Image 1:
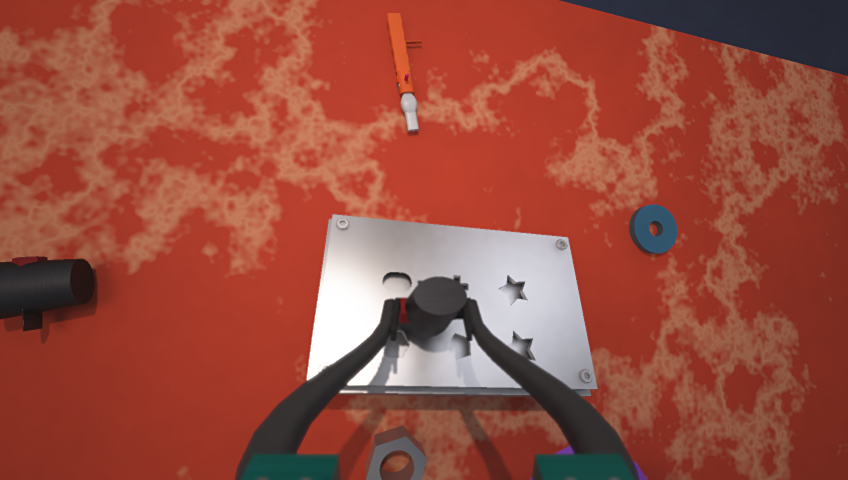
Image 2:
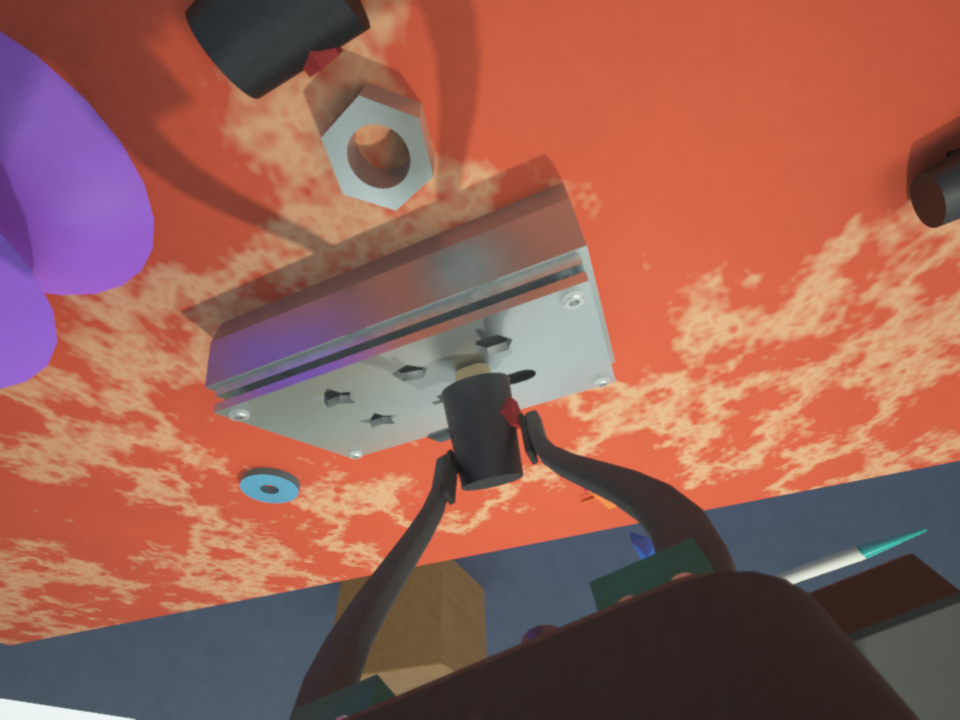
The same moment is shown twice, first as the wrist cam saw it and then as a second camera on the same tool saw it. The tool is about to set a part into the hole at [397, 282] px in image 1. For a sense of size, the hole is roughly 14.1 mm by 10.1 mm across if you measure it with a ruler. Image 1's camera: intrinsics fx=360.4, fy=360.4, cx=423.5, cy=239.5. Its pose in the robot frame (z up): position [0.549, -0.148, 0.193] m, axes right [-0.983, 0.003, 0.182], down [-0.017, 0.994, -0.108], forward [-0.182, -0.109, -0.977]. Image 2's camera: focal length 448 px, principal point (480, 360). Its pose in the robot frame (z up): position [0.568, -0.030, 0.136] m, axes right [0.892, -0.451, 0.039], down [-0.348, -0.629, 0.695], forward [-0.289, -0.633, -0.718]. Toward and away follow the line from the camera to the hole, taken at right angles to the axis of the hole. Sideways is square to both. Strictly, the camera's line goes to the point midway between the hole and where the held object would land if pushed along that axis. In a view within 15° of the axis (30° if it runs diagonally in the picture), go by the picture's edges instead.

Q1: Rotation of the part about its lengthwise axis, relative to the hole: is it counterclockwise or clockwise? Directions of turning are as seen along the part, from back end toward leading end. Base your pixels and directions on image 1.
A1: counterclockwise
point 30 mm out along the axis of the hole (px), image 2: (535, 455)
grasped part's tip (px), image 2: (472, 370)
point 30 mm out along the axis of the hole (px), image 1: (406, 257)
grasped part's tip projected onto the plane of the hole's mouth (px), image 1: (420, 321)
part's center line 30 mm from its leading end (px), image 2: (487, 455)
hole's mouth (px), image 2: (517, 377)
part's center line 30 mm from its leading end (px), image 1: (435, 302)
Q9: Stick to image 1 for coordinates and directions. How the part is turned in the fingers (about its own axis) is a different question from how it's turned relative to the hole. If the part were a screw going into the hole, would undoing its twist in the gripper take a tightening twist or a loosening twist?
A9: It would take a tightening twist of 4.7 degrees.
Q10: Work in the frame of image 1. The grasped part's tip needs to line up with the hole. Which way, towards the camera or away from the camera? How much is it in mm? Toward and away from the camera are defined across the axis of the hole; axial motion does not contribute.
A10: away, 11.1 mm
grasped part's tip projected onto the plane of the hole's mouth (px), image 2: (471, 368)
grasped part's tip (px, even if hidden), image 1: (421, 321)
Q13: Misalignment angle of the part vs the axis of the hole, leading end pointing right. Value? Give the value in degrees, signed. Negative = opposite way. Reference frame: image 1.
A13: 0.3
